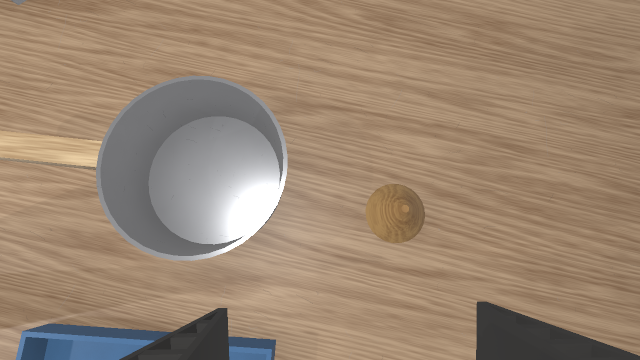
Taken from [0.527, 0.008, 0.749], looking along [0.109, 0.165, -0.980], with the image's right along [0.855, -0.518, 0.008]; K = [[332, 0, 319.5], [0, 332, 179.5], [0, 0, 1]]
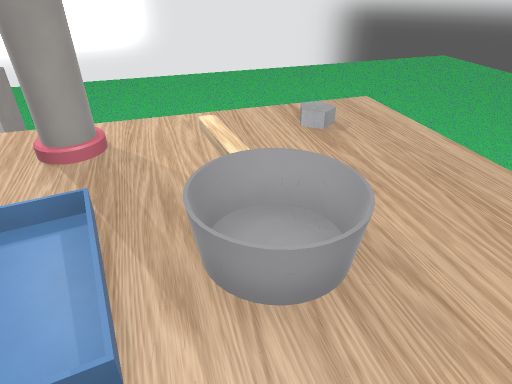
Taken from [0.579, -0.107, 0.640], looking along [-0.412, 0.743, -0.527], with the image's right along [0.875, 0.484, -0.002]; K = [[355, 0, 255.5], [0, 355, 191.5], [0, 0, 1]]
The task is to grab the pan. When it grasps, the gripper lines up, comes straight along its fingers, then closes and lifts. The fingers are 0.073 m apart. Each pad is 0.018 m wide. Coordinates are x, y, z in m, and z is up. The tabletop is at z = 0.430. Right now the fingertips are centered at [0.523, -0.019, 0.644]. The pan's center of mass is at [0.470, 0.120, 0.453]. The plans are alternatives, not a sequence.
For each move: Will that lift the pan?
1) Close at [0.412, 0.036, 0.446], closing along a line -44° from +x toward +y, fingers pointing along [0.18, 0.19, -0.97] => No
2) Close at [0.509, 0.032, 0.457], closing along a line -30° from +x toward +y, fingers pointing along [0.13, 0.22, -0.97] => No
